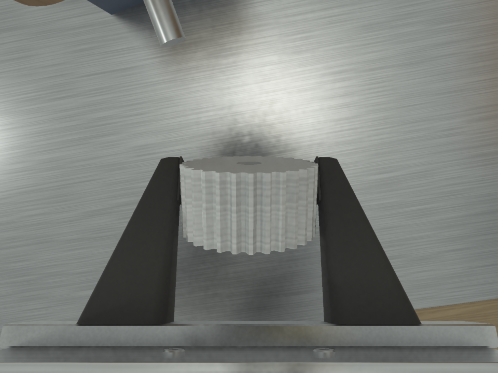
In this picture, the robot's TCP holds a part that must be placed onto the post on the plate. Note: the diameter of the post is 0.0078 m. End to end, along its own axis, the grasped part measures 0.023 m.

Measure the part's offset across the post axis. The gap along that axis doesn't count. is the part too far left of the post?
no
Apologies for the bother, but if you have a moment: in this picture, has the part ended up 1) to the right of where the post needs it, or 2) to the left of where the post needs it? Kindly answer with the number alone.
1
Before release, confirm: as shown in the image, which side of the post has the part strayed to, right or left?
Right
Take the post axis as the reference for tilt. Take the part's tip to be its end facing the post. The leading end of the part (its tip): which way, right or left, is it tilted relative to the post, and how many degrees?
Right, 19°
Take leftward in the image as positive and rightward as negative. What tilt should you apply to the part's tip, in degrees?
19°
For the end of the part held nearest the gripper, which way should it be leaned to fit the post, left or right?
right
